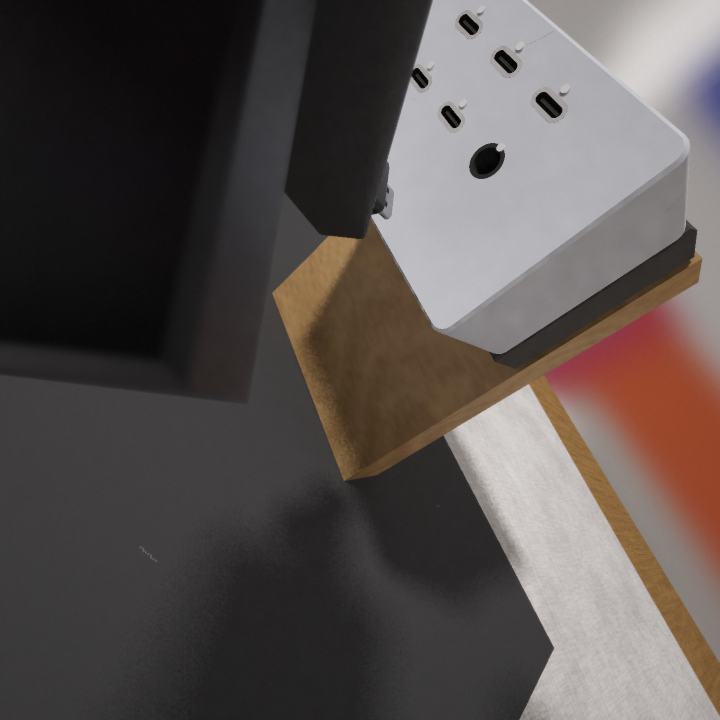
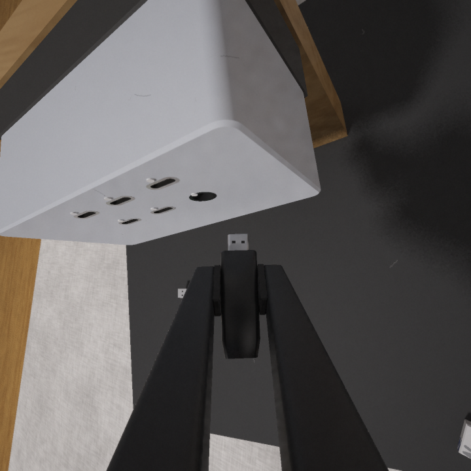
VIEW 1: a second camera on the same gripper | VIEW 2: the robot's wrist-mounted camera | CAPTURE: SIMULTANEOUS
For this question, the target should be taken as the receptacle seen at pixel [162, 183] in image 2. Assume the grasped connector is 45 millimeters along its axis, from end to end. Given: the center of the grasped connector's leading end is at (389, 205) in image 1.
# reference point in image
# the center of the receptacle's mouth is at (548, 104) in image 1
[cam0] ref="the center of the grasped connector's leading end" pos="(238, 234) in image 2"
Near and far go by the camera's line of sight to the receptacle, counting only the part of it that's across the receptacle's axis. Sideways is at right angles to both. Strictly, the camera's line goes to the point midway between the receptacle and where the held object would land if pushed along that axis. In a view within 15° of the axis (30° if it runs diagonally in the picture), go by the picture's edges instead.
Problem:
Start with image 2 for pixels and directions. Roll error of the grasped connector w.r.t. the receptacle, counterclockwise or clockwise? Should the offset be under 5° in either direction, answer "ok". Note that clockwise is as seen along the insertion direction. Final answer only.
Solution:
clockwise

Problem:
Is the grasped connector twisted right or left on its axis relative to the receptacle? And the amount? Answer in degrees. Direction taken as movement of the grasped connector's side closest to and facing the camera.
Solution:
right, 33.4°

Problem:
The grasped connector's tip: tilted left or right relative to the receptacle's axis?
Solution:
right

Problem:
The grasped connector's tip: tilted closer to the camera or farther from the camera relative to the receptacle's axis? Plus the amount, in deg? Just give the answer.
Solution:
farther, 3.2°

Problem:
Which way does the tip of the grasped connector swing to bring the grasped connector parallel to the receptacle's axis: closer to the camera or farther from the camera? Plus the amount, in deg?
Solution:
closer, 3.2°

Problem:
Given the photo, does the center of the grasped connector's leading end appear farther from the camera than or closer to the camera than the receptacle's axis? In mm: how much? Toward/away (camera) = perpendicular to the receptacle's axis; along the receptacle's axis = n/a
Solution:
farther, 34 mm

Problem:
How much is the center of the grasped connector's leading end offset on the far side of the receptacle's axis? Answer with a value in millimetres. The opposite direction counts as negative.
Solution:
34

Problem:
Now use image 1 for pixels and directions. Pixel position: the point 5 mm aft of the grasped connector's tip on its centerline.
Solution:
(379, 194)

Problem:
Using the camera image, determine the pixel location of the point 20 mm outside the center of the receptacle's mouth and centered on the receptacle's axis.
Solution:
(523, 40)

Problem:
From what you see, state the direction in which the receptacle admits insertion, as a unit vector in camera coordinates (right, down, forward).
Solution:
[0.58, 0.13, 0.80]

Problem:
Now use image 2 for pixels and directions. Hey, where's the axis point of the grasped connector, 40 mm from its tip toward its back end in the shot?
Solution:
(240, 342)

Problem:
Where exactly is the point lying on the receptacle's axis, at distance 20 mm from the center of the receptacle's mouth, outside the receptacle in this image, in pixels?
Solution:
(167, 256)

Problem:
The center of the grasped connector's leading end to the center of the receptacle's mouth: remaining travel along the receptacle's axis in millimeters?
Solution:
10 mm

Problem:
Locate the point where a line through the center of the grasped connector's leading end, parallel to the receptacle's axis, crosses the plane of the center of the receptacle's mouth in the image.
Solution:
(235, 211)

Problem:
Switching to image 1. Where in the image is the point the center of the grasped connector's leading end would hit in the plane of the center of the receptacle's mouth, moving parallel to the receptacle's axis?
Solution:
(408, 220)

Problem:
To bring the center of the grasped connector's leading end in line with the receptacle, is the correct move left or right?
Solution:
right

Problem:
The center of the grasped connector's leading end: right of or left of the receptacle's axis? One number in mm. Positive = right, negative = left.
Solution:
-41
